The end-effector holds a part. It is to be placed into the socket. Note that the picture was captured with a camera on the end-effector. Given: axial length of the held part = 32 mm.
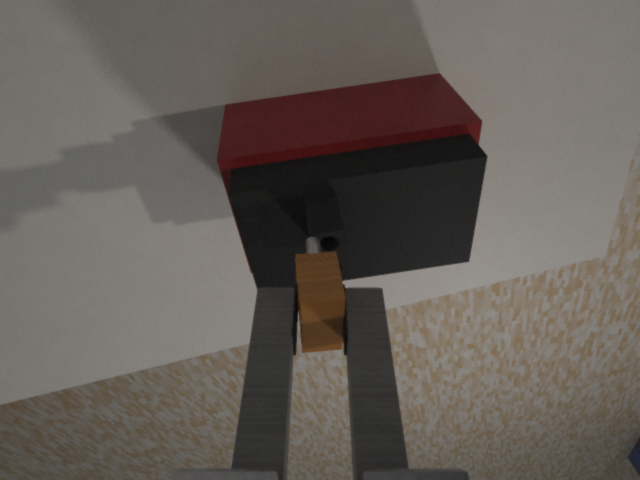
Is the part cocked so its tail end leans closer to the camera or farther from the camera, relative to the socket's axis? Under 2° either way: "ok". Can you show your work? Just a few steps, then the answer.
If it were straight, the part would be seen about 43° from end-on
It's seen about 43° from end-on
Its tail end leans 43 - 43 = 0°
So: ok
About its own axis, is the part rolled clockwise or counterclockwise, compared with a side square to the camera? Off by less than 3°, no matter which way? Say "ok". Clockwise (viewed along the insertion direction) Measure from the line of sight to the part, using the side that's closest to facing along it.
clockwise
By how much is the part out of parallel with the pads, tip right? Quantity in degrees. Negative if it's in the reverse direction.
-6
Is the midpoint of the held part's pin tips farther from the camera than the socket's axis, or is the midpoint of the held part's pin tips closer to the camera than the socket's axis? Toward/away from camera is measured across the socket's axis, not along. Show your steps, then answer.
Tip at [312, 254], socket at [330, 256]
Gap along the axis ≈ 0.1 mm
Pushed straight in, it lands at [312, 254]
Its miss has a component of 5.1 px closer to the camera
Scale that way ≈ 2.03 px/mm
Offset = 5.1 / 2.03 = 2.5 mm
So: closer
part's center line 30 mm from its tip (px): [321, 321]
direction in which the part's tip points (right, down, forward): [-0.10, -0.65, 0.75]
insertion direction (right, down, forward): [-0.10, -0.65, 0.75]
